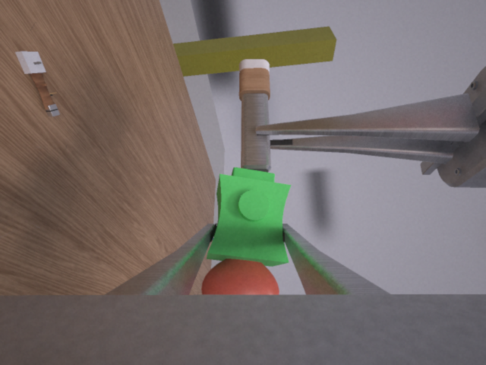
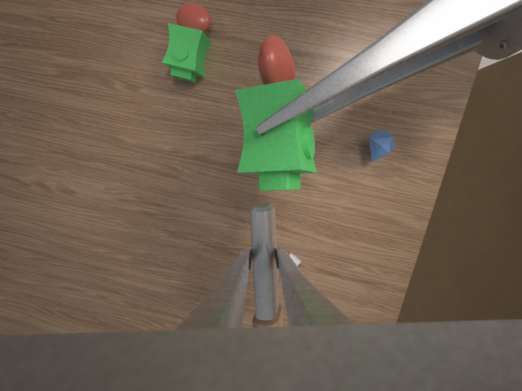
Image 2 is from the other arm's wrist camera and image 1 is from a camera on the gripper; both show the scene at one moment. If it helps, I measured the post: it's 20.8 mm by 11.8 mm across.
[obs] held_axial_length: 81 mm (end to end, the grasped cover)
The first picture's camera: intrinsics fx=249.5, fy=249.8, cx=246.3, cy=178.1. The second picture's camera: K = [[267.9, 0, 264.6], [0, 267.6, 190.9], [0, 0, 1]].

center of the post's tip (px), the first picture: (256, 171)
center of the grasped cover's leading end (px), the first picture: (252, 175)
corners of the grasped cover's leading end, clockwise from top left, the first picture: (233, 166), (275, 173), (268, 183), (230, 177)
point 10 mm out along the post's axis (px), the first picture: (256, 184)
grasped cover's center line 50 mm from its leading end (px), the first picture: (244, 257)
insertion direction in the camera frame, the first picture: [0.00, -0.92, 0.40]
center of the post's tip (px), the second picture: (262, 204)
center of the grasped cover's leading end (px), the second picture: (280, 189)
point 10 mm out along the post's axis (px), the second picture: (261, 186)
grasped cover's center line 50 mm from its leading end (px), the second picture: (278, 100)
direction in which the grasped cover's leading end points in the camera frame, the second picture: [0.03, 1.00, 0.02]
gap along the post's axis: 7.7 mm
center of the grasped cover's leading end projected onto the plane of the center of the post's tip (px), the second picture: (281, 203)
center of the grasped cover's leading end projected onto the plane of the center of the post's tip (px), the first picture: (251, 164)
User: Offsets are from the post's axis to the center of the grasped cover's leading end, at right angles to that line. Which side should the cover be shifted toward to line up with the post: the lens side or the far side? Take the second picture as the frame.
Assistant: the lens side
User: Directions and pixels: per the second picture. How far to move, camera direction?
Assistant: 1.0 mm toward the camera.
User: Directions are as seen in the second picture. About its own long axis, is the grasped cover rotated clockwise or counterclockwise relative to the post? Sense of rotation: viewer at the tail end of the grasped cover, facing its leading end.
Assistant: clockwise
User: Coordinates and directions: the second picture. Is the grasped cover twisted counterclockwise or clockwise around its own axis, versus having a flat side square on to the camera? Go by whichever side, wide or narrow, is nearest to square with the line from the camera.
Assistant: clockwise
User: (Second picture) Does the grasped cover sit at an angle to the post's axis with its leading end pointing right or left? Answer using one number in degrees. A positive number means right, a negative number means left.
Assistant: -1
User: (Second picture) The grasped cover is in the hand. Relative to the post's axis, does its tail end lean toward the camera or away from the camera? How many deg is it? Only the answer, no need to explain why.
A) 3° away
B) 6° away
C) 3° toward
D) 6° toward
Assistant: B
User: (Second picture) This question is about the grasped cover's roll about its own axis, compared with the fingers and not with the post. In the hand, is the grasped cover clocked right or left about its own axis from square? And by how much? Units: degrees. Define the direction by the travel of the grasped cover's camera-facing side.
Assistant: left, 10°
